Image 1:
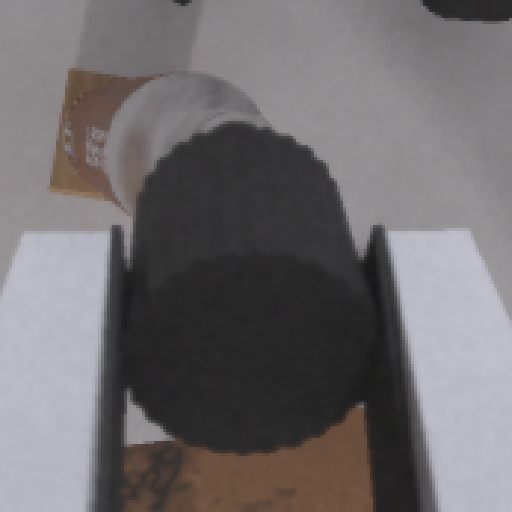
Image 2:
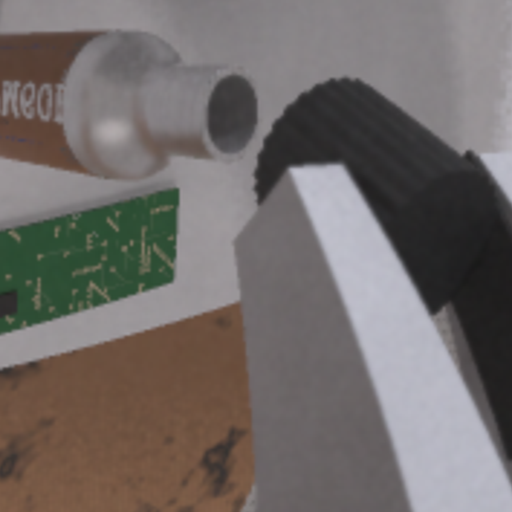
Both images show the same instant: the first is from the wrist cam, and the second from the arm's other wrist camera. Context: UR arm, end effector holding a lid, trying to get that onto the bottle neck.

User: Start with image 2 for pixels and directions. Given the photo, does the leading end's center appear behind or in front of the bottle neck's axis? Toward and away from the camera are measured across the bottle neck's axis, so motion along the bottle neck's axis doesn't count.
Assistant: in front
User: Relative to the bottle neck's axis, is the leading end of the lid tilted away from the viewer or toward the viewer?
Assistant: away
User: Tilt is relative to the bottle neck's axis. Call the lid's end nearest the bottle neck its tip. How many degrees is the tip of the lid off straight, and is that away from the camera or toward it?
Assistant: 11°, away from the camera
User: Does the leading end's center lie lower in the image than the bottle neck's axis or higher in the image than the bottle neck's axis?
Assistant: lower
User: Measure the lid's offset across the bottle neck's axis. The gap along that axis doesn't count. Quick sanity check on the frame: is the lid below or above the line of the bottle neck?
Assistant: Below
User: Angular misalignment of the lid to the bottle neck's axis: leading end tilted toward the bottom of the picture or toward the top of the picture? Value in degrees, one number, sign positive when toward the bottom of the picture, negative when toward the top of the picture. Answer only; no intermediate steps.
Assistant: -24
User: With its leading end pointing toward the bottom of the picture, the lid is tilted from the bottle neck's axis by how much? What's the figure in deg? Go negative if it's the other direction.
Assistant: -24
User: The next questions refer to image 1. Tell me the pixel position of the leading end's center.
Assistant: [238, 219]
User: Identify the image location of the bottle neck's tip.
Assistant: [236, 167]
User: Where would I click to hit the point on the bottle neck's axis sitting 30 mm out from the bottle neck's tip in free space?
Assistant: [340, 194]
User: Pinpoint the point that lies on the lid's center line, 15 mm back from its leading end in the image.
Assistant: [247, 317]
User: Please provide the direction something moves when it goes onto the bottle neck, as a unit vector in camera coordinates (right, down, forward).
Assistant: [-0.24, -0.02, 0.97]
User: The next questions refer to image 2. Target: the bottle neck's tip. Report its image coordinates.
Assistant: [233, 114]
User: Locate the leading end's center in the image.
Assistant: [321, 154]
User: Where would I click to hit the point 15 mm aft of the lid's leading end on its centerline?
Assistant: [398, 226]
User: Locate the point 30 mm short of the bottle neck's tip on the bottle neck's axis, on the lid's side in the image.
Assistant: [420, 129]
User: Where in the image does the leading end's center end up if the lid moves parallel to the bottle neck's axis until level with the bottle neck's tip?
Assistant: [203, 140]
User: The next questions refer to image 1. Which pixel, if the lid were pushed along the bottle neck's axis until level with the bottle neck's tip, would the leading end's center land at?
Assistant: [188, 196]
